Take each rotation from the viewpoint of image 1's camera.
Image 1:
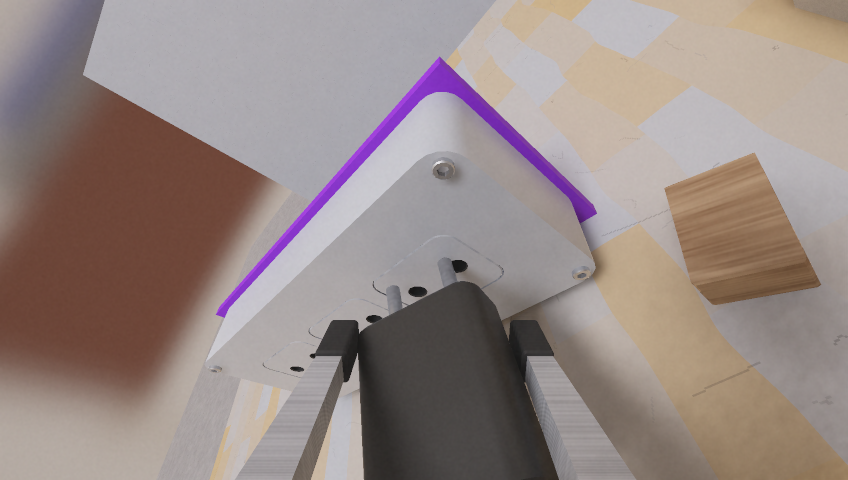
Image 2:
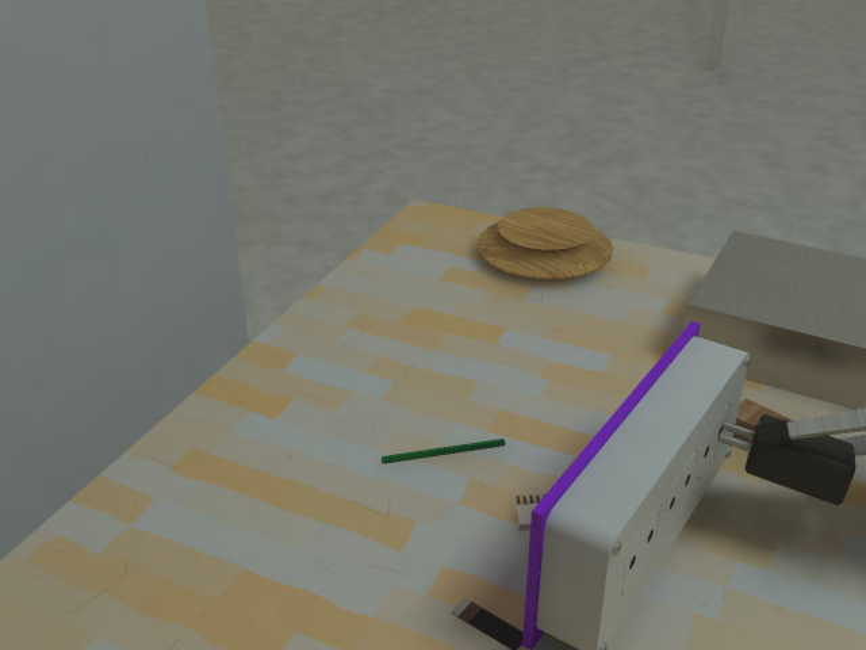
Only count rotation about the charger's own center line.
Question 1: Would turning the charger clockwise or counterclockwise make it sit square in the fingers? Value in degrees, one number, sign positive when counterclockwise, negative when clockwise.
-30

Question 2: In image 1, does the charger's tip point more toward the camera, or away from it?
away

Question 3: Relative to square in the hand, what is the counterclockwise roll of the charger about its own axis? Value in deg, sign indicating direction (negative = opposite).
+30
